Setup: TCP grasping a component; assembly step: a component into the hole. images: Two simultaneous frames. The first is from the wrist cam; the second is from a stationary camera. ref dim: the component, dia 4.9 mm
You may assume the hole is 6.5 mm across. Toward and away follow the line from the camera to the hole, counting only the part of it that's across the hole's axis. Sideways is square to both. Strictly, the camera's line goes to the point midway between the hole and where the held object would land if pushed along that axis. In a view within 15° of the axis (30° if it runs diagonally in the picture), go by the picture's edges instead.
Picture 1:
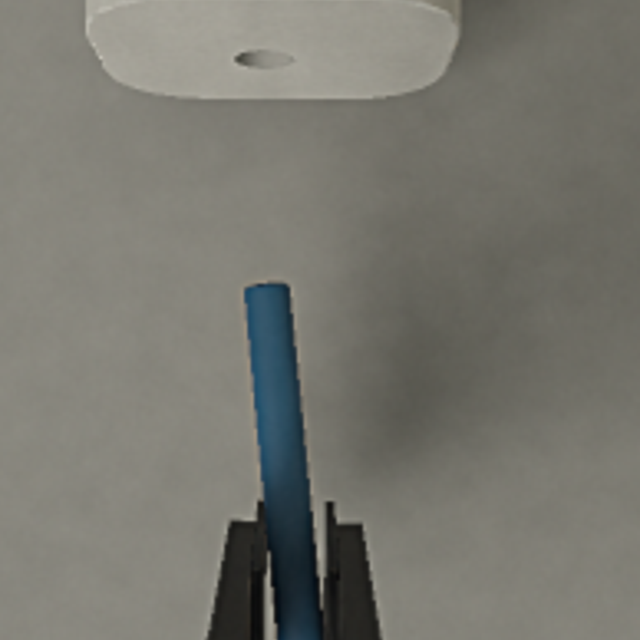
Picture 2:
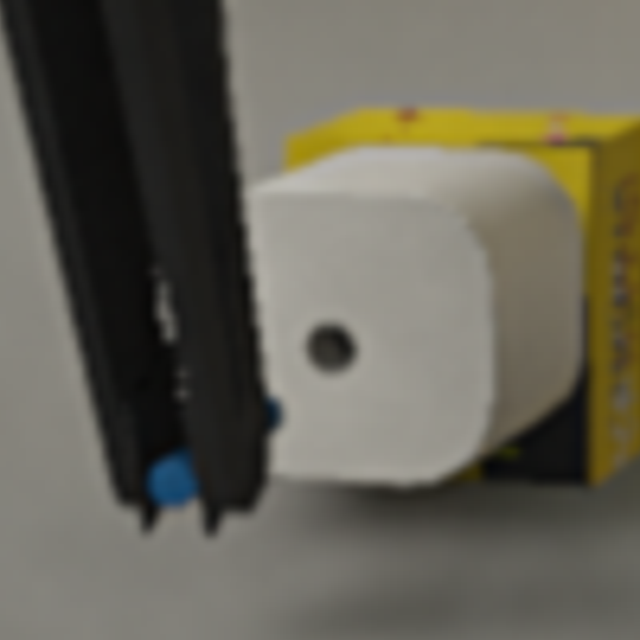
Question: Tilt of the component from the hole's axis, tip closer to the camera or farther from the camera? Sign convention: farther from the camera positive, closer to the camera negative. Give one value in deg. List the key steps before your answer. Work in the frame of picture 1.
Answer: If it were straight, the component would be seen about 83° from end-on
It's seen about 83° from end-on
Its tail end leans 83 - 83 = 0°
Answer: 0

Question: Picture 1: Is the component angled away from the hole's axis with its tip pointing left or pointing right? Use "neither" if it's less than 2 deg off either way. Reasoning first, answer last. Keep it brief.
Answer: Tip at (266, 285)
30 mm back along its center line: (294, 577)
If it were straight, that would be at (262, 578)
The difference has a component of 32.4 px right
At about 9.84 px/mm, that's 32.4 / 9.84 = 3.3 mm
Its tail end leans asin(3.3 / 30) = 6° that way, so its tip points left
Answer: left

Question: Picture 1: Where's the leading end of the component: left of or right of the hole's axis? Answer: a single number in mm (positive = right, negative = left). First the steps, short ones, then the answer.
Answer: Tip at (266, 285), hole at (264, 59)
Gap along the axis ≈ 24.0 mm
Pushed straight in, it lands at (269, 68)
Its miss has a component of 5.3 px right
Scale that way ≈ 9.21 px/mm
Offset = 5.3 / 9.21 = 0.6 mm
Answer: 0.6

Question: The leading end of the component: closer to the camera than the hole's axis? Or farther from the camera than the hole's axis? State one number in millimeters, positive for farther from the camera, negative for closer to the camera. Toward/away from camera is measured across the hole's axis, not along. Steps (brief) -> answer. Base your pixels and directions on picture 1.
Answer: Picture 1: tip at (266, 285), hole at (264, 59)
Picture 2: tip at (264, 413), hole at (331, 348)
Let g be the gap along the axis, d the offset away from picture 1's camera, and s the offset to the right in picture 1
s ≈ 0.6 mm
In picture 1 it looks 23.8 mm out along the axis: 0.95 g + 0.3 d = 23.8
In picture 2 it looks 3.0 mm across the axis (down is positive): 0.86 d + 0.5 s = 3.0
Solving: g = 24.1 mm, d = 3.1 mm
Answer: 3.1
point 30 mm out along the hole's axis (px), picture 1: (260, 339)
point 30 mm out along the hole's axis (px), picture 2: (241, 396)
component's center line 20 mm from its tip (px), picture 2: (219, 449)
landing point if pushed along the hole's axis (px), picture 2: (335, 375)
